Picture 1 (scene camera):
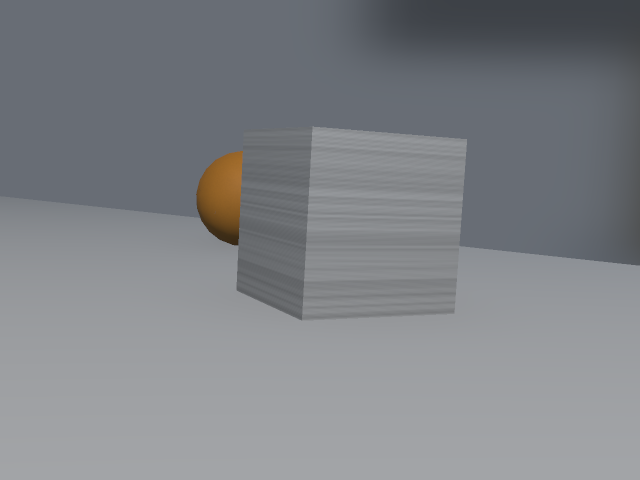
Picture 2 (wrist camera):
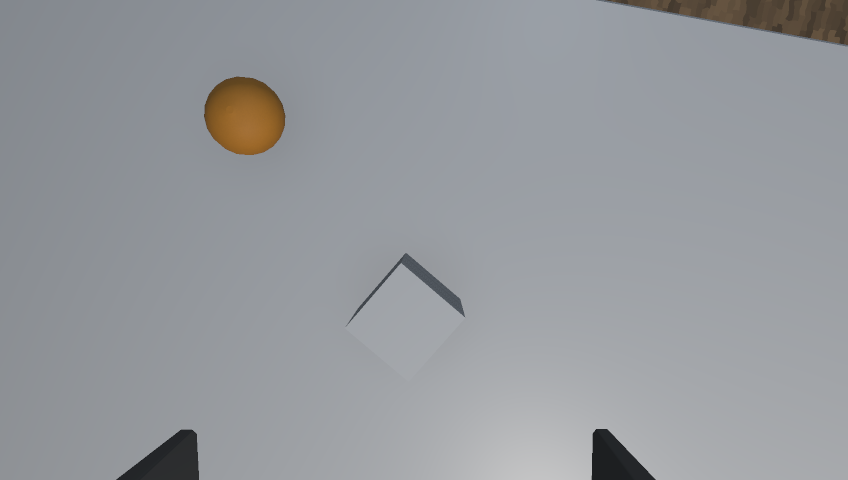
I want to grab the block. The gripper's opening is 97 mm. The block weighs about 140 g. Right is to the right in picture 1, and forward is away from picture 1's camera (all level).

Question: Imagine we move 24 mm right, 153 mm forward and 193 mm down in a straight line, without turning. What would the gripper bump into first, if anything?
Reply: Nothing
